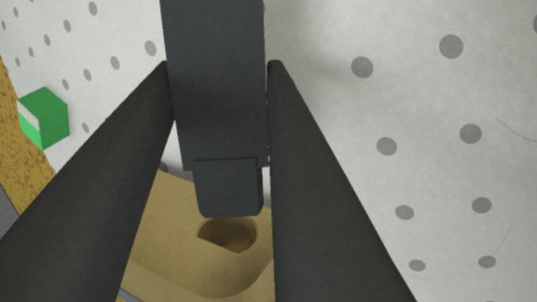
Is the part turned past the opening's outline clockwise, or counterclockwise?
counterclockwise
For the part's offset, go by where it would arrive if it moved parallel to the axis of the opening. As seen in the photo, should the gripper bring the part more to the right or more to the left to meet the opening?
It should bring it more to the left.
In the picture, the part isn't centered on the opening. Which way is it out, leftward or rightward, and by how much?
Rightward, 2.2 mm
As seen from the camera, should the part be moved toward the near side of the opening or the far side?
far
